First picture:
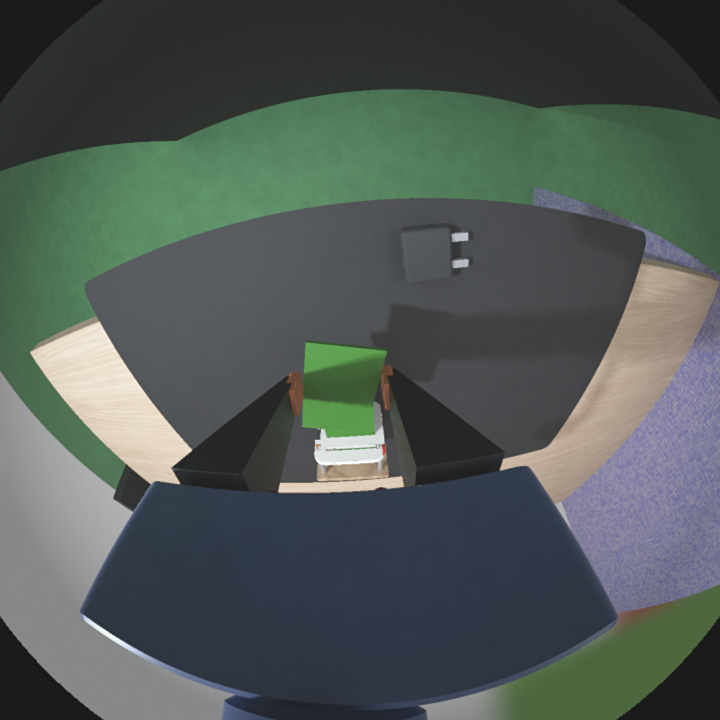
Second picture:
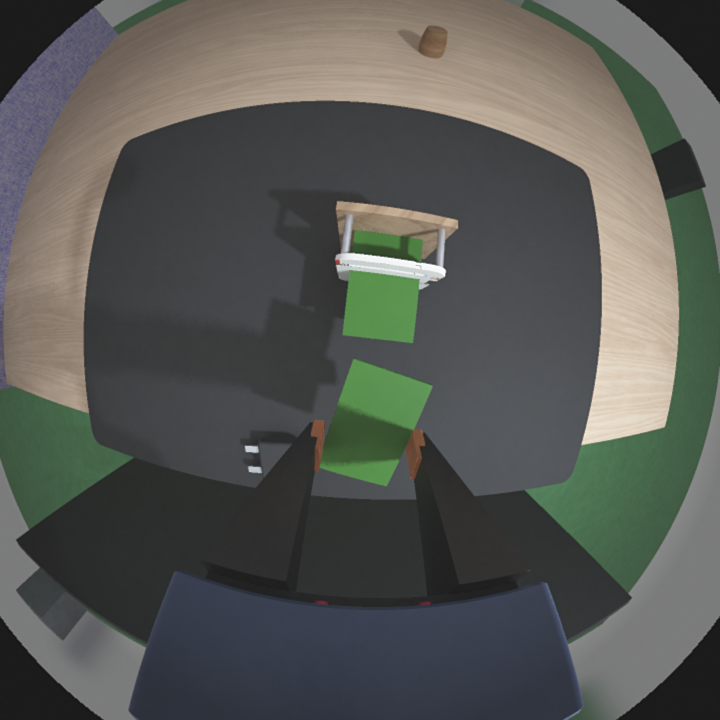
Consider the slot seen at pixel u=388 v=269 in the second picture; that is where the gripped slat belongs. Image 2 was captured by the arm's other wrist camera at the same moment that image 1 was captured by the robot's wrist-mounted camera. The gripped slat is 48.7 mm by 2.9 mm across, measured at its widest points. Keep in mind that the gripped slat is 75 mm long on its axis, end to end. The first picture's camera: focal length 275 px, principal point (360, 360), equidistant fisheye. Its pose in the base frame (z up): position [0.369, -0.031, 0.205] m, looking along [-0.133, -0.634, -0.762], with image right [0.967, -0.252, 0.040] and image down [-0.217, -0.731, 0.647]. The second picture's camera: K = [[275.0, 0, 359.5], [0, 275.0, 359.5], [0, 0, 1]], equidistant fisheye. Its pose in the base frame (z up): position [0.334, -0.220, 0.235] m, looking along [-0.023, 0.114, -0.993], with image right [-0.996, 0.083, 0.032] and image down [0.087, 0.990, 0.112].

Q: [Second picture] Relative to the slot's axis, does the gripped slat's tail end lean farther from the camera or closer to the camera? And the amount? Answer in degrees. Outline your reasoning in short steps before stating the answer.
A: If it were straight, the gripped slat would be seen about 98° from end-on
It's seen about 101° from end-on
Its tail end leans 101 - 98 = 3° farther from the camera, so its leading end points closer to the camera
So: farther, 3 degrees
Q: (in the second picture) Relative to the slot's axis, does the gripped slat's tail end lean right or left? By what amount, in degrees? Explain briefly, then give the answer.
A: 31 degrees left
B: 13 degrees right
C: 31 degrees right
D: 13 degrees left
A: Leading end at (394, 372)
50 mm back along its center line: (364, 445)
If it were straight, that would be at (382, 452)
The difference has a component of 18.9 px left
At about 1.63 px/mm, that's 18.9 / 1.63 = 11.6 mm
Its tail end leans asin(11.6 / 50) = 13° that way, so its leading end points right
So: D
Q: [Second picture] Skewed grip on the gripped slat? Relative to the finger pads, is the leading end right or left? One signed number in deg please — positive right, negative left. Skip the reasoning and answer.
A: 13
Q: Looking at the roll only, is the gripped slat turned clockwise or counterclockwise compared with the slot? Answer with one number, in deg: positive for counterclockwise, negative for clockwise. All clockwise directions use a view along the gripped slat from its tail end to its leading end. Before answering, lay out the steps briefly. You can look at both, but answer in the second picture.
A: Across its leading end, its midline runs from (353, 358) to (432, 385)
Matched to the slot, that would run from (353, 358) to (432, 384)
So it's rolled about 0°
So: 0
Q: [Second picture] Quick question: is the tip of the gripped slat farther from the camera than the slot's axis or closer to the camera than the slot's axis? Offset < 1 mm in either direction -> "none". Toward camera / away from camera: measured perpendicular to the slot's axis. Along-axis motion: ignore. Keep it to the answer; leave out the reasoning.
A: closer
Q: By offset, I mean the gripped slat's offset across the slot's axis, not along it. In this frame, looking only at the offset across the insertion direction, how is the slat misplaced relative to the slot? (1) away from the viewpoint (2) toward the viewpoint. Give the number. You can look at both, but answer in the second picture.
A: 2
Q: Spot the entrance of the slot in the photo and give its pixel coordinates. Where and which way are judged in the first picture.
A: (350, 448)
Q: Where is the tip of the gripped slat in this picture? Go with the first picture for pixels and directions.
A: (334, 428)
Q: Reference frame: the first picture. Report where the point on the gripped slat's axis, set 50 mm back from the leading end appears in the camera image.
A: (341, 378)
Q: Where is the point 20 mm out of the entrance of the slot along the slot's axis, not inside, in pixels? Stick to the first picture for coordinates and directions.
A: (348, 437)
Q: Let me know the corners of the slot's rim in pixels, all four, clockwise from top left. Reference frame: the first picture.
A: (325, 447), (376, 444), (376, 448), (325, 450)
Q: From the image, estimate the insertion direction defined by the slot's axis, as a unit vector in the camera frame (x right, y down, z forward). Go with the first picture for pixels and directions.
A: [0.06, 0.76, 0.65]
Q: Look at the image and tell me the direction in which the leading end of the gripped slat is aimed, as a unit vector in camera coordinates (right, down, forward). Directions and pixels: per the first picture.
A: [-0.16, 0.81, 0.56]
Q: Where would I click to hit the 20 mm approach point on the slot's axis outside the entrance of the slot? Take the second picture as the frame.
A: (384, 300)
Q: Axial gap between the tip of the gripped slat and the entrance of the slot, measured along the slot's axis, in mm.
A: 61.6 mm
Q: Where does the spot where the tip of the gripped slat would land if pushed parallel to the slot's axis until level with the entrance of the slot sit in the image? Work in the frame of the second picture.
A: (406, 264)
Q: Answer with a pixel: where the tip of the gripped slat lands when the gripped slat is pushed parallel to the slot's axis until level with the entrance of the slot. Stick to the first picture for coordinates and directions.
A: (342, 465)
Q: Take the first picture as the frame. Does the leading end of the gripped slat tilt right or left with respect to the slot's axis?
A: left
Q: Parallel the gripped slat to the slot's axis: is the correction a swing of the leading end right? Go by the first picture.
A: yes
